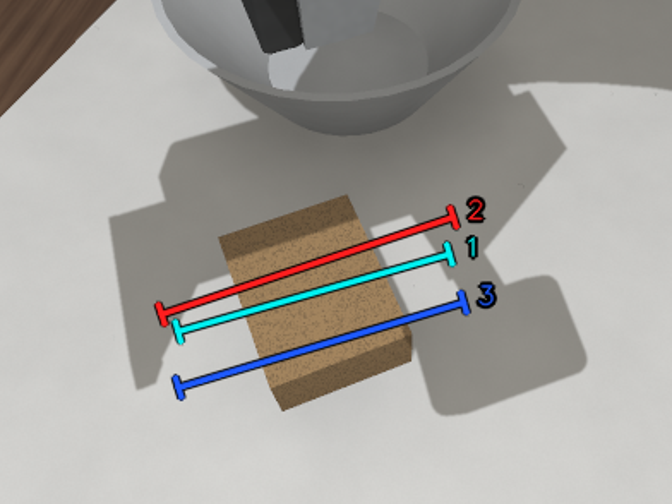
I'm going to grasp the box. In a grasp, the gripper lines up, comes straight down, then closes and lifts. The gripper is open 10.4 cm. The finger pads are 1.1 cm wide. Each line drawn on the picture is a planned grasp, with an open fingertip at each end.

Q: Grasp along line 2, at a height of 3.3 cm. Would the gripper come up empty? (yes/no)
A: yes
